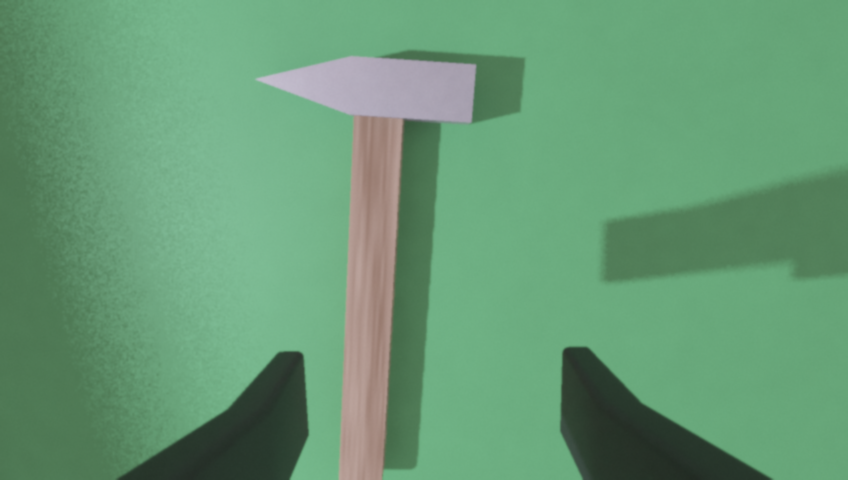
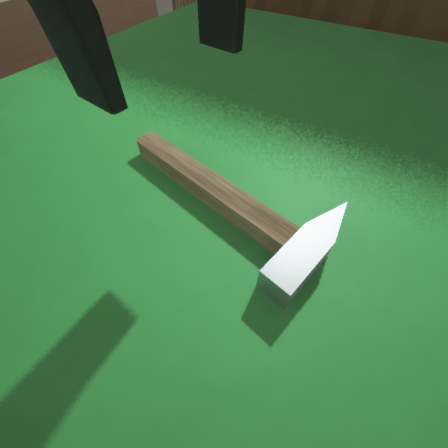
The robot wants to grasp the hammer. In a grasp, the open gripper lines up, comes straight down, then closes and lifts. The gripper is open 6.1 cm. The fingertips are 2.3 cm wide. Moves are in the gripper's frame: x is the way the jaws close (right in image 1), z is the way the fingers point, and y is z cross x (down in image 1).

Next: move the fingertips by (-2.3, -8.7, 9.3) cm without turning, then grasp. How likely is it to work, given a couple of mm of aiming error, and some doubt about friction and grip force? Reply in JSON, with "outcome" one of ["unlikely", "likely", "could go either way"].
{"outcome": "unlikely"}
